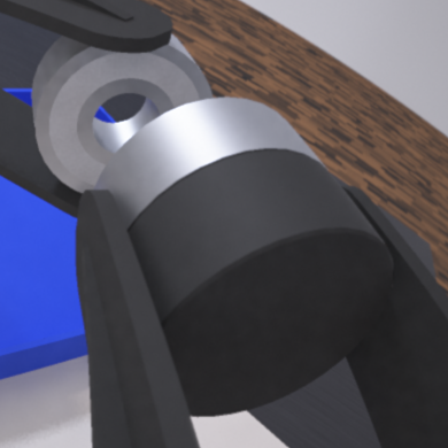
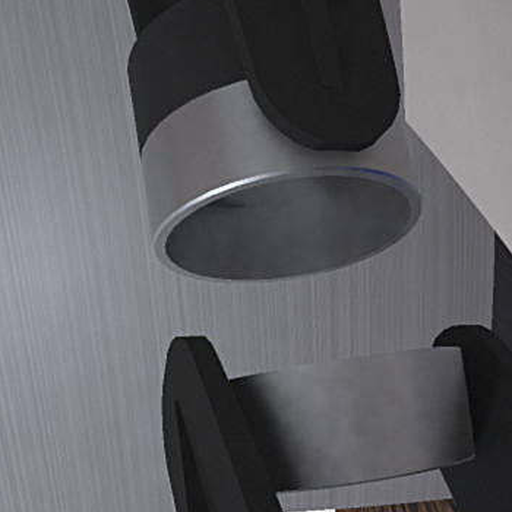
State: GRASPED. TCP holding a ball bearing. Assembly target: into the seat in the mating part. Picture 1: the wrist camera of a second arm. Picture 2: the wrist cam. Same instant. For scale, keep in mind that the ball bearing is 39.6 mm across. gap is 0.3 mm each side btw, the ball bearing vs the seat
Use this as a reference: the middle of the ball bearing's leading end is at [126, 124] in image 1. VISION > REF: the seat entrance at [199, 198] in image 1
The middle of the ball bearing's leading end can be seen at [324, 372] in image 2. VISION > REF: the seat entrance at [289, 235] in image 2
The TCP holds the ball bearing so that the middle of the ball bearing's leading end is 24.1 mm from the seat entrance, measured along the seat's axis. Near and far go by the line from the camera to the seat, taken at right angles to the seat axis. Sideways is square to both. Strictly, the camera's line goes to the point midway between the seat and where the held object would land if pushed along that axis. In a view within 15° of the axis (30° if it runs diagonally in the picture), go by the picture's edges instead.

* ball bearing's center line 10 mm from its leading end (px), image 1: [118, 103]
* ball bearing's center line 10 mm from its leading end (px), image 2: [333, 443]
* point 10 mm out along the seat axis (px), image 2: [299, 294]
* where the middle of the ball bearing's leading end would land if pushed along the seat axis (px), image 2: [297, 214]
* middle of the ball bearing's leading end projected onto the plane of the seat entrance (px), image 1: [164, 194]
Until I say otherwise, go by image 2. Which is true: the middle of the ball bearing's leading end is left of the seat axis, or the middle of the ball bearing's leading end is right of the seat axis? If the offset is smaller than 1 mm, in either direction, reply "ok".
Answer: right
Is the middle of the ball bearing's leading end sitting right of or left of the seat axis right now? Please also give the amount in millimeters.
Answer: right, 1.8 mm
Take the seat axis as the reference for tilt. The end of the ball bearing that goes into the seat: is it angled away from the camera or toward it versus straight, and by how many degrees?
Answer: Toward the camera, 8°
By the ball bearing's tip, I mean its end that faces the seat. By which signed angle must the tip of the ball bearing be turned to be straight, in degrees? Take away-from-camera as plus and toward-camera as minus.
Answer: +8°
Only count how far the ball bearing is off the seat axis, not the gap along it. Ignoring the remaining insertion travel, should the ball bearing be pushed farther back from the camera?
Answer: Yes.
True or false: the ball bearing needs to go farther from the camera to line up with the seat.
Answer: True
